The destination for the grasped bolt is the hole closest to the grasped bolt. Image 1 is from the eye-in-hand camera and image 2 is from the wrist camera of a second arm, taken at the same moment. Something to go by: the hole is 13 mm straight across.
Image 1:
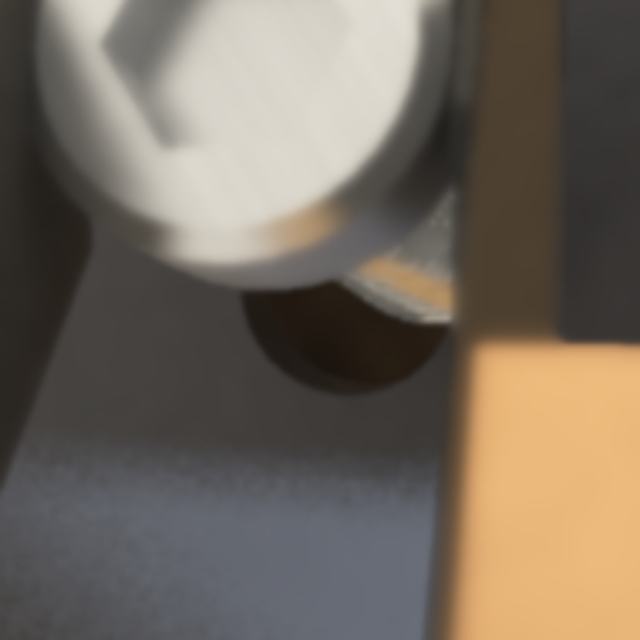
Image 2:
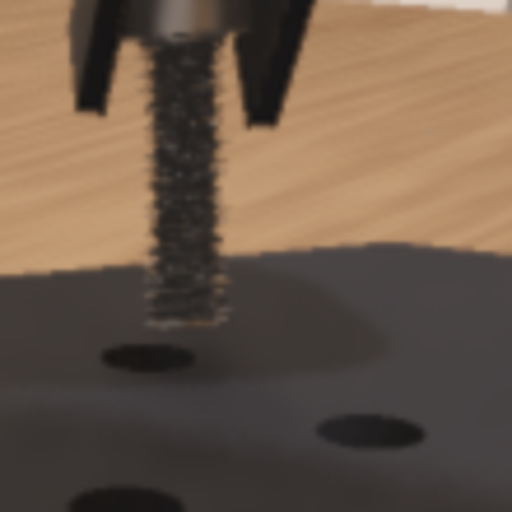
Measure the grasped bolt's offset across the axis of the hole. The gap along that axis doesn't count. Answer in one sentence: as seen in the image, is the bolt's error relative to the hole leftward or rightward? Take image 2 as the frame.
Its error is rightward.
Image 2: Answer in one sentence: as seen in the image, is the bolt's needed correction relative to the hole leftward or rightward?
Its needed correction is leftward.
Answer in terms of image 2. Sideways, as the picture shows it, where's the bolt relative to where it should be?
Too far right
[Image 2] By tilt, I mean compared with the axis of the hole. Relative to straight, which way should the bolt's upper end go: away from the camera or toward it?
Its upper end should go toward the camera.
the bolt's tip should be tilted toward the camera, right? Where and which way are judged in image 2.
no
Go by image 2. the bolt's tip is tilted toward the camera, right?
yes
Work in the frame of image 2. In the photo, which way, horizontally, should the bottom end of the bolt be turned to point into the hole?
Left
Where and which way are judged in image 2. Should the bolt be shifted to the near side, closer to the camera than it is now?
Yes
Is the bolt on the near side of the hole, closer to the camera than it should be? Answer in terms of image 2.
No
